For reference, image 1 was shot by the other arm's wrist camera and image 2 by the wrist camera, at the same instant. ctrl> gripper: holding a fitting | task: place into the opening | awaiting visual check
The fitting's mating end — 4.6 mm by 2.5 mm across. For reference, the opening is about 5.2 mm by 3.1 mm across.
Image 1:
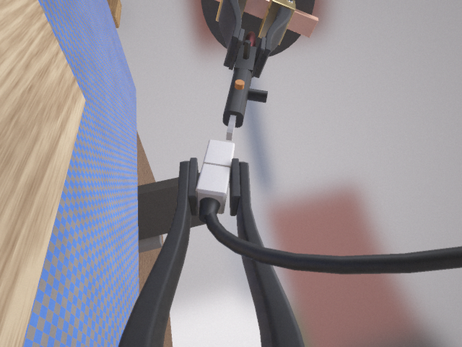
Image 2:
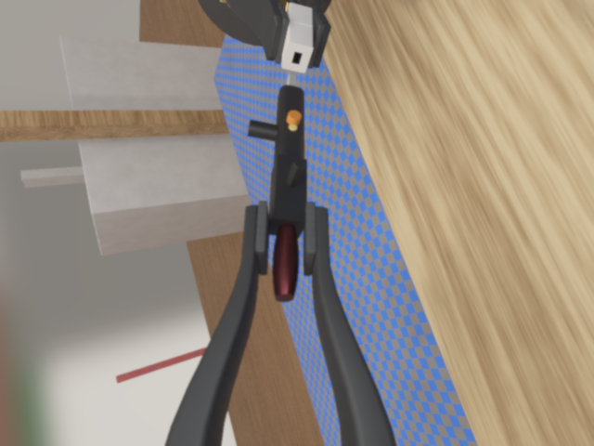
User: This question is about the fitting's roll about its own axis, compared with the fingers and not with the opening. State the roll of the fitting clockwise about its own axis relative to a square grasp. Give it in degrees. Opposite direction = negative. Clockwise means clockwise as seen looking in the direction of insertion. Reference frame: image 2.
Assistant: 12

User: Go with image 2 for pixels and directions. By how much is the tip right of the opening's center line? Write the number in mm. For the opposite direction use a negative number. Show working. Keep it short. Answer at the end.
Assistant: Tip at (291, 77), opening at (296, 58)
Gap along the axis ≈ 10.5 mm
Pushed straight in, it lands at (291, 57)
Its miss has a component of 5.0 px left
Scale that way ≈ 2.59 px/mm
Offset = 5.0 / 2.59 = 1.9 mm
Answer: -1.9

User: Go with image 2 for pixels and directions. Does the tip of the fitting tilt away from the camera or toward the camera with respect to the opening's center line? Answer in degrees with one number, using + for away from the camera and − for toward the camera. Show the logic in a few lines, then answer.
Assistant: If it were straight, the fitting would be seen about 40° from end-on
It's seen about 36° from end-on
Its back end leans 40 - 36 = 4° toward the camera, so its tip points away from the camera
Answer: 4
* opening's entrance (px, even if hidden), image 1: (221, 152)
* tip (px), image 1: (229, 136)
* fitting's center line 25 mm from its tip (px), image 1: (237, 99)
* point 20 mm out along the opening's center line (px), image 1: (227, 121)
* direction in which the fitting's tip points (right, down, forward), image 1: [-0.15, 0.79, -0.60]
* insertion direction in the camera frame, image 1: [-0.12, 0.75, -0.65]
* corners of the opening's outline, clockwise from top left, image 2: (294, 51), (302, 53), (299, 64), (291, 62)
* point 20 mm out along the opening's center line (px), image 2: (296, 96)
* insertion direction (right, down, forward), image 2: [0.01, -0.90, 0.44]
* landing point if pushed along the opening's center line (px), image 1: (225, 154)

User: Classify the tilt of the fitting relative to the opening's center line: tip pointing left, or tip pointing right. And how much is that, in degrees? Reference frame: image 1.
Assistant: 1° left
